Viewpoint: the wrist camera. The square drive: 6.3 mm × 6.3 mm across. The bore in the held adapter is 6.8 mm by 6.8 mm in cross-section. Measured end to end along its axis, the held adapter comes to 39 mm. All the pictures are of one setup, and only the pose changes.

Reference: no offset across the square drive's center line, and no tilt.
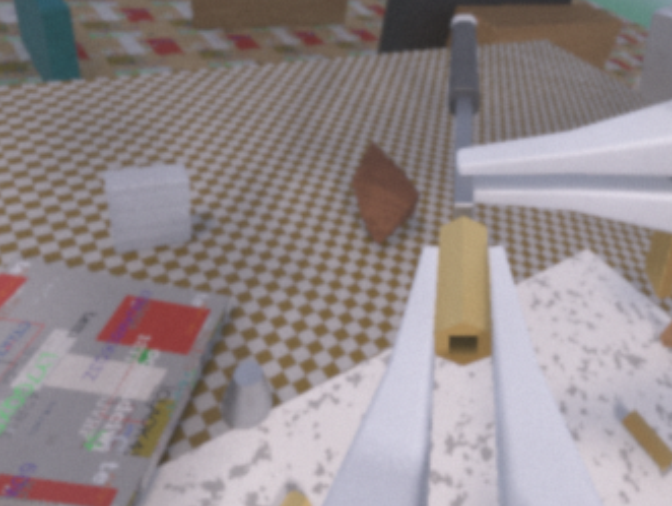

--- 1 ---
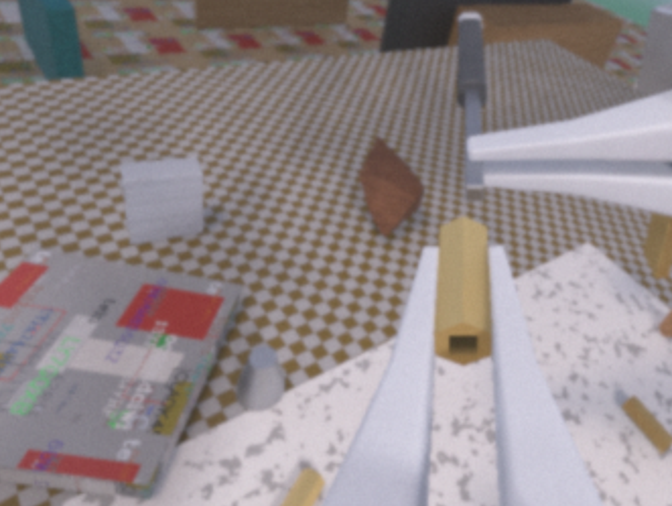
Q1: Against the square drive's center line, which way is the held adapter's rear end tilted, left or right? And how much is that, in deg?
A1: 0°
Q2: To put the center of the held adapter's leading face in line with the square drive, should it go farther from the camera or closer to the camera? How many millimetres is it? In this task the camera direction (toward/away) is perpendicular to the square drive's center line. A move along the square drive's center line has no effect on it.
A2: 3 mm farther
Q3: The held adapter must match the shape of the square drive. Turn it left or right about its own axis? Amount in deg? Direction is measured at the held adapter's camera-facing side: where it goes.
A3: 0°
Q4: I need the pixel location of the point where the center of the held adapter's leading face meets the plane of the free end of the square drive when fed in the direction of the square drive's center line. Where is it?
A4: [463, 188]

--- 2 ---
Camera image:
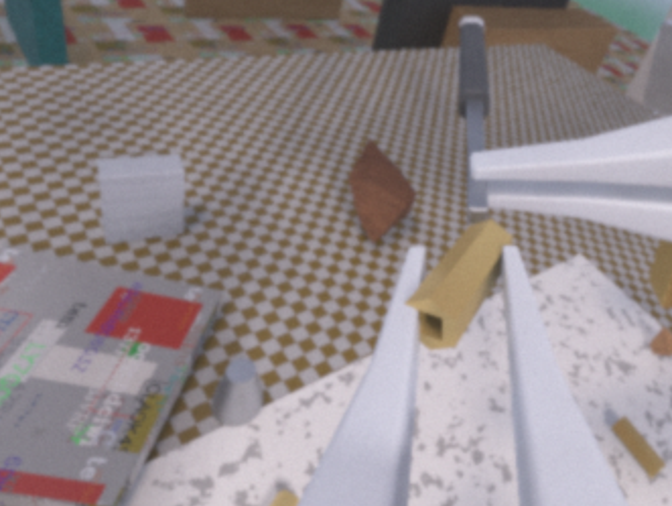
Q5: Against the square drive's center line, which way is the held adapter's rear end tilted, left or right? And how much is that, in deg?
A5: 23° left
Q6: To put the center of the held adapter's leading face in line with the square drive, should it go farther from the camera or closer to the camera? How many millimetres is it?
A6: 1 mm closer
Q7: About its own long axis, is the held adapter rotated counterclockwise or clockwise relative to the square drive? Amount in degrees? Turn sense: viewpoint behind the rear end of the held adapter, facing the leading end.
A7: 2° counterclockwise
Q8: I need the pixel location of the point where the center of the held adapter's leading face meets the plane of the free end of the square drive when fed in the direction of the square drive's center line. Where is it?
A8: [489, 218]

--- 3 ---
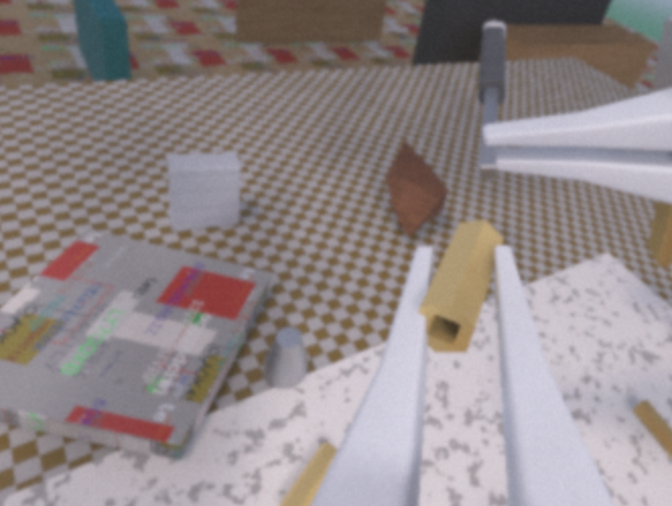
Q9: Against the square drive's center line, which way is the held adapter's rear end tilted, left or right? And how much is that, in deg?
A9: 10° left
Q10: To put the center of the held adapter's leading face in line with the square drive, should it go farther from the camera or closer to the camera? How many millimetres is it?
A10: 4 mm farther
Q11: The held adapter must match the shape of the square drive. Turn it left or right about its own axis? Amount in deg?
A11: 15° left
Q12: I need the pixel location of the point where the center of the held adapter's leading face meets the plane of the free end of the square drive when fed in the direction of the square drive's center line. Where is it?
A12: [483, 165]

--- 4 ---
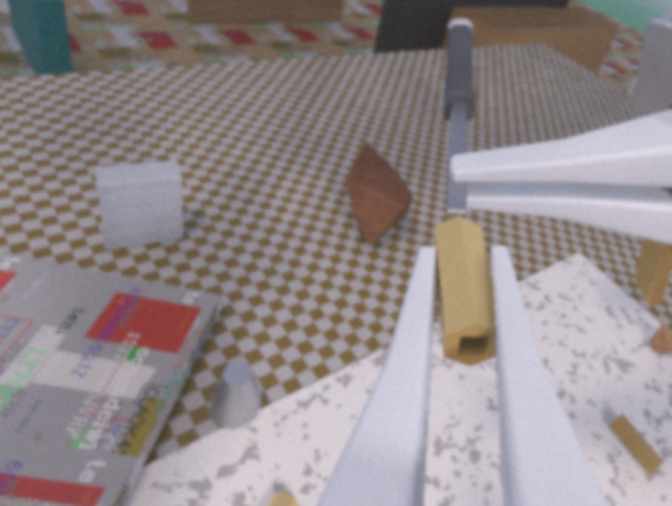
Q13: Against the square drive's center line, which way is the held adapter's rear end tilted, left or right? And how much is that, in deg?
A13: 7° right
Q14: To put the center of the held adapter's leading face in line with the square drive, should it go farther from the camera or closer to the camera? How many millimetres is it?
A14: 2 mm farther
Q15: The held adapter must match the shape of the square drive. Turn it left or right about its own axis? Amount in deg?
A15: 5° left
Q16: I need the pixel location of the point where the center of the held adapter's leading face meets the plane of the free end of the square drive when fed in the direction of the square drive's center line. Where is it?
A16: [456, 212]

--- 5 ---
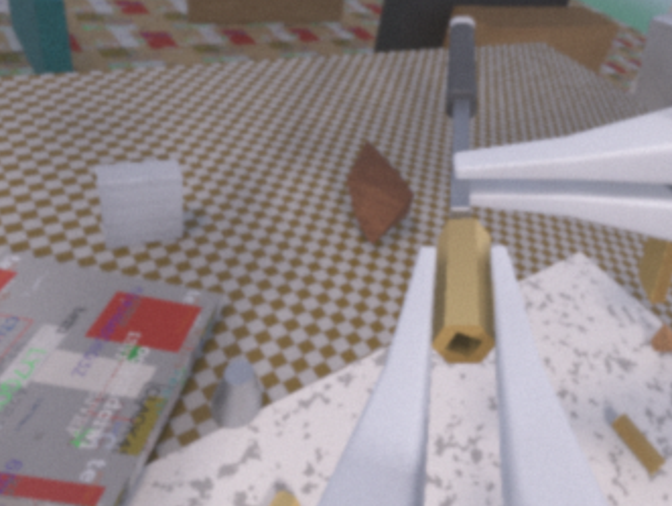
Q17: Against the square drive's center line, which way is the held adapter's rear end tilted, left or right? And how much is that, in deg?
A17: 0°
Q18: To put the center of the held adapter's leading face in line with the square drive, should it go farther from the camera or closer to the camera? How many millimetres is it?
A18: 1 mm farther
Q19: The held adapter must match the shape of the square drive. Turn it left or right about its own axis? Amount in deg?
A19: 26° left
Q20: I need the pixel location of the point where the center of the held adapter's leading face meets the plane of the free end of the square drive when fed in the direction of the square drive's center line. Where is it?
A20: [463, 214]

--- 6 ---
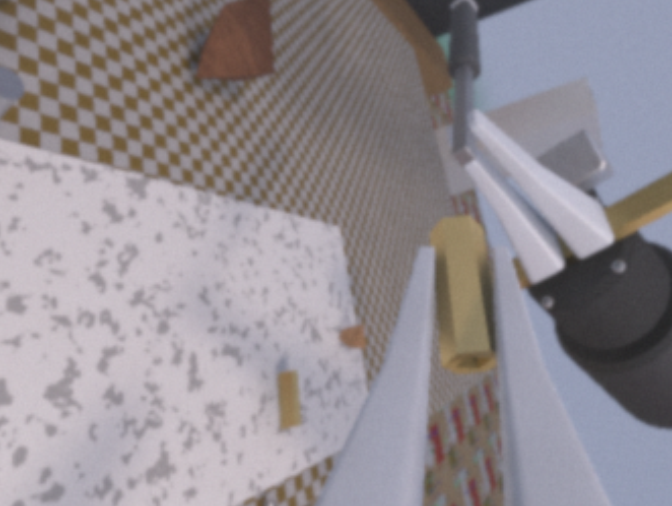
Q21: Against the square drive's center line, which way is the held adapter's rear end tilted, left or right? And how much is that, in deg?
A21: 7° right
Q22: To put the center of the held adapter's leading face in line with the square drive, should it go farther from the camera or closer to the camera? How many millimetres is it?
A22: 2 mm closer
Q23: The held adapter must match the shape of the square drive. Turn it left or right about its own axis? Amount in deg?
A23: 24° right
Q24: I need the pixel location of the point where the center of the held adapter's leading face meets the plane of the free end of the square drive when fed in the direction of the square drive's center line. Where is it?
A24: [457, 162]

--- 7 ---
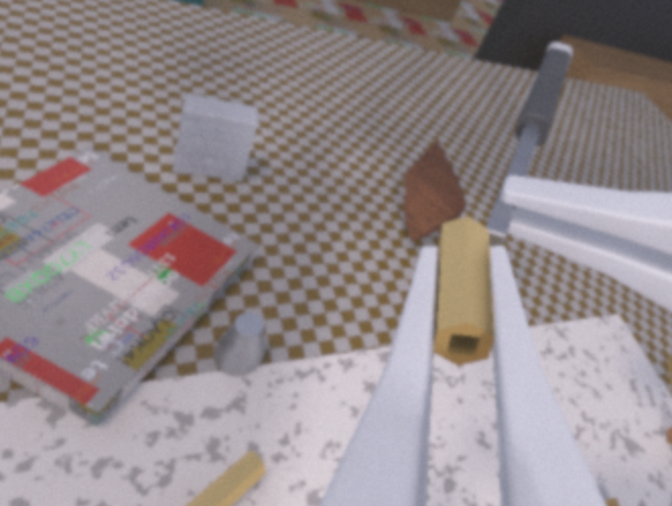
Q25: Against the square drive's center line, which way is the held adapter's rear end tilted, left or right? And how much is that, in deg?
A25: 15° right
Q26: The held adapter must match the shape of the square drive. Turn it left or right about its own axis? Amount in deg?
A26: 1° right
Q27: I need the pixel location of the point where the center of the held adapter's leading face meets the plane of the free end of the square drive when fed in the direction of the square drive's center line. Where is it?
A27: [465, 232]
